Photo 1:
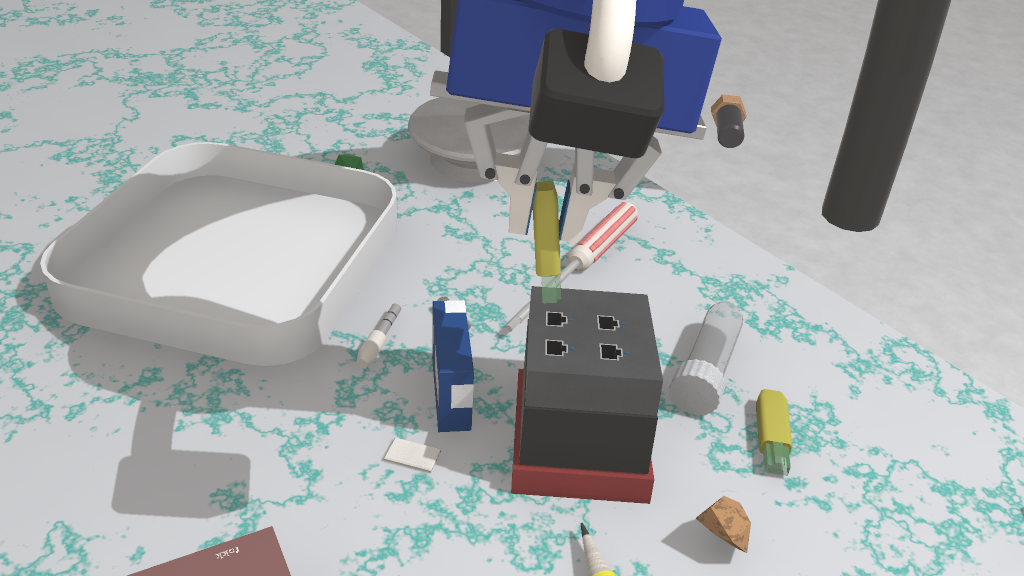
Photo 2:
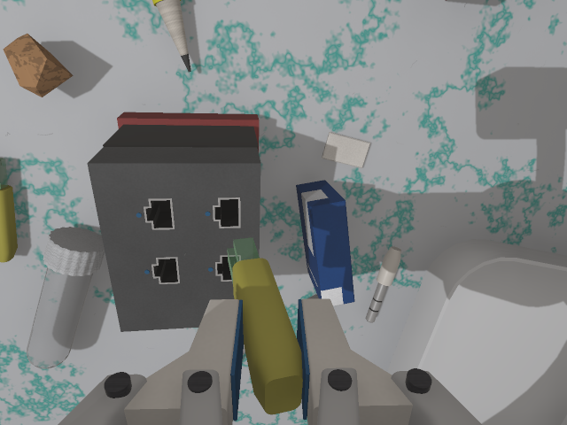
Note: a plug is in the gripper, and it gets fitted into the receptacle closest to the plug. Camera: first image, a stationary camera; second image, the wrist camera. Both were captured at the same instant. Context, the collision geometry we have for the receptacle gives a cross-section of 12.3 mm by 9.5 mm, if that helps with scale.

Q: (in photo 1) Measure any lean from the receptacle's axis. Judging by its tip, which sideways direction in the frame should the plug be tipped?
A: Left
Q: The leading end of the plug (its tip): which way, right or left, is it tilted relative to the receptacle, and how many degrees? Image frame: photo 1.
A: Right, 7°
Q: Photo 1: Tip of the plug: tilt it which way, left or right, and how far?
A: 7° to the left
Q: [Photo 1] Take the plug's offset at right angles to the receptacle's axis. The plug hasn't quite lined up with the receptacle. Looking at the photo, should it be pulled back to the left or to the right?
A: It should be pulled back to the right.
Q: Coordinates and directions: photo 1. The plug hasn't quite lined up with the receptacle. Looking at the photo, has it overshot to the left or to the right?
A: It has overshot to the left.
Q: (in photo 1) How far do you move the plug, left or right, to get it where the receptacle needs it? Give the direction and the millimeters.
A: 5 mm right
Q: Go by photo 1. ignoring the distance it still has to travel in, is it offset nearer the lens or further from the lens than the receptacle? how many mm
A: further from the lens, 2 mm
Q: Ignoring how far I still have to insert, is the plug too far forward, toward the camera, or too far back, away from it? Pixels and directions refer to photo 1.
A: It's too far back.
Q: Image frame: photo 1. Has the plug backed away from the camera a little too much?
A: Yes
